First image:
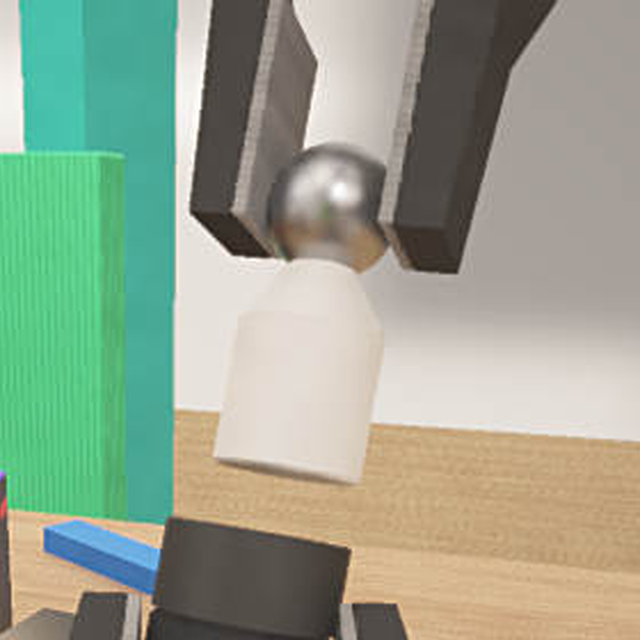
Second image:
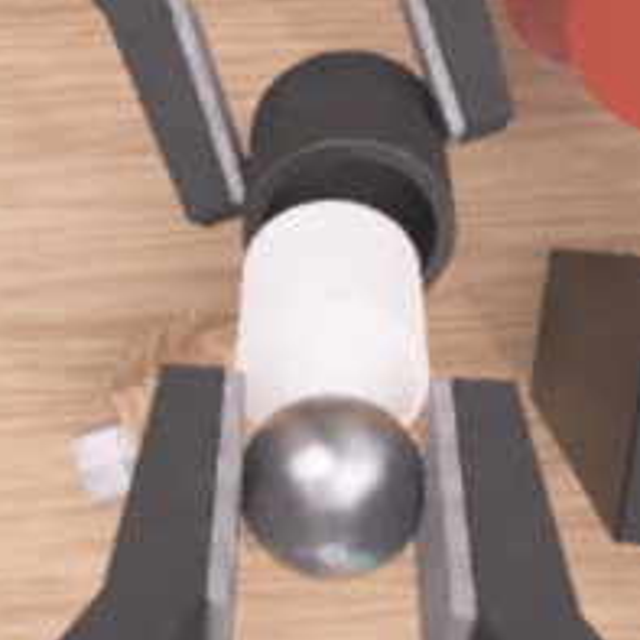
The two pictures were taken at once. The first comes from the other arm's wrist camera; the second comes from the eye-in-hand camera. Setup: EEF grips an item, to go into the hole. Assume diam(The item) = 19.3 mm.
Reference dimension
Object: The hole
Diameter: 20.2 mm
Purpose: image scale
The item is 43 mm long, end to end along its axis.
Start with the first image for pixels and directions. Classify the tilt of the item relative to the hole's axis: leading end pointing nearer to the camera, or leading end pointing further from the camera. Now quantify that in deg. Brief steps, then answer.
Leading end at (285, 474)
30 mm back along its center line: (326, 247)
If it were straight, that would be at (326, 247)
The difference has a component of 0.0 px further from the camera
At about 2.2 px/mm, that's 0.0 / 2.2 = 0.0 mm
Its tail end leans asin(0.0 / 30) = 0° that way
Answer: 0°
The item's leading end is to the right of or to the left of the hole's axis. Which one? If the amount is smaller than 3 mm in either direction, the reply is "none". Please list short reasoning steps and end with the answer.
Leading end at (285, 474), hole at (259, 531)
Gap along the axis ≈ 7.9 mm
Pushed straight in, it lands at (274, 533)
Its miss has a component of 15.5 px to the right
Scale that way ≈ 7.65 px/mm
Offset = 15.5 / 7.65 = 2.0 mm
Answer: none
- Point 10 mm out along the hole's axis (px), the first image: (272, 456)
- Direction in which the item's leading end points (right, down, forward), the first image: [-0.18, 0.98, 0.02]
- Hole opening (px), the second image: (348, 234)
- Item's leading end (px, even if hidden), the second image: (331, 273)
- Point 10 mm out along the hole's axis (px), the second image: (350, 284)
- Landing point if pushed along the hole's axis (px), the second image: (330, 235)
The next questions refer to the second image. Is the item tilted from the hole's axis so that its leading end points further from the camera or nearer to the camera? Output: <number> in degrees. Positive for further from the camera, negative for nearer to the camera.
0
